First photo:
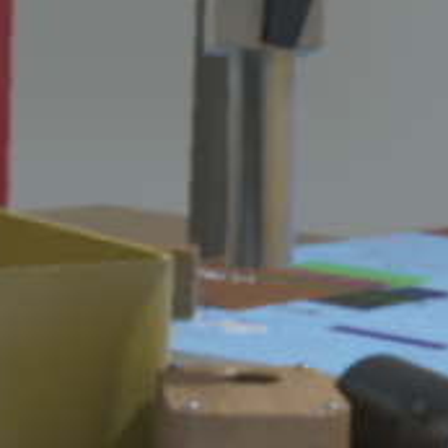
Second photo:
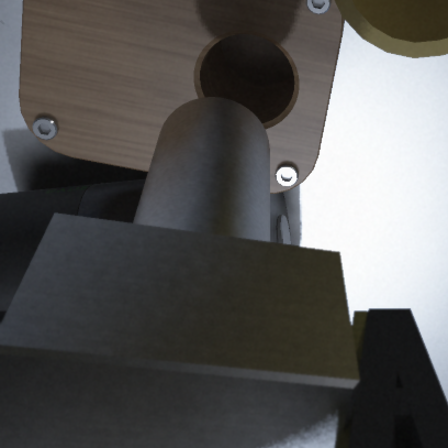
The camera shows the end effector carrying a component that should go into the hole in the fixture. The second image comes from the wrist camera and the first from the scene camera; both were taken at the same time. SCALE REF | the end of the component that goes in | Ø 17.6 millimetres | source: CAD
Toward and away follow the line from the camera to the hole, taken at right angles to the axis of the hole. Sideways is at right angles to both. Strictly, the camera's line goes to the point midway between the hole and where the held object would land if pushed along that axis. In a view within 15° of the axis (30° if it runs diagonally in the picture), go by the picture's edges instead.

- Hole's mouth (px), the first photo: (246, 376)
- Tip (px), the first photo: (260, 267)
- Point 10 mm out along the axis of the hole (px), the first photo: (247, 340)
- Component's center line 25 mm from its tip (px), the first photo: (261, 173)
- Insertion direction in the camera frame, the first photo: [-0.05, 0.99, 0.11]
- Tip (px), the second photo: (214, 149)
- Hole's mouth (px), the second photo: (246, 82)
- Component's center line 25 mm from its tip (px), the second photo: (205, 215)
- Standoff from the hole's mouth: 29.8 mm
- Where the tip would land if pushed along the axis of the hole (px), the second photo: (239, 92)
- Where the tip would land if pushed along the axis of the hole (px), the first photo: (255, 377)
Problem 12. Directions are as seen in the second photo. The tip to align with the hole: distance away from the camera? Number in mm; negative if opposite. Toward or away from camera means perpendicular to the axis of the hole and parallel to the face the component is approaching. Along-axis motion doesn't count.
-2.5
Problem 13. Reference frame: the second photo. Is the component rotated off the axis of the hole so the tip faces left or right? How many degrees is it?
6° left
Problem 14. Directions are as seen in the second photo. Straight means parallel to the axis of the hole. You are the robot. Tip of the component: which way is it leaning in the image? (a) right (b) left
b
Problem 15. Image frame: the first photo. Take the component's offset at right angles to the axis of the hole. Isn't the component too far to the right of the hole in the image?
Yes
